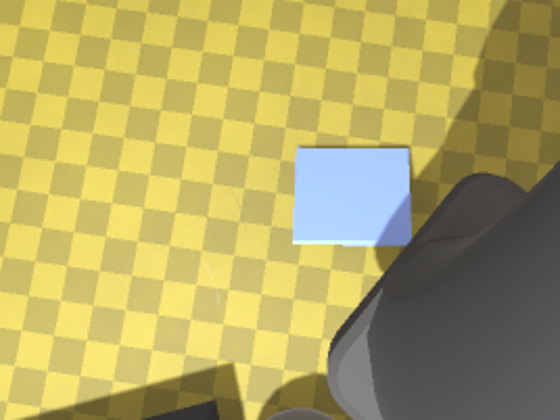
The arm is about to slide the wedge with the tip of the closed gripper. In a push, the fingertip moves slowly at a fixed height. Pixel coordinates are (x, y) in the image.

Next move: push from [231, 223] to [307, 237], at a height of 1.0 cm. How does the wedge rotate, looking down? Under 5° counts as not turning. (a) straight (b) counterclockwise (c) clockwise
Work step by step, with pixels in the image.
In the image, it goes mostly right.
The center of mass is at [352, 206].
The push's line passes below the center of mass.
Pushing right, below the center of mass, turns it counterclockwise.
Answer: b
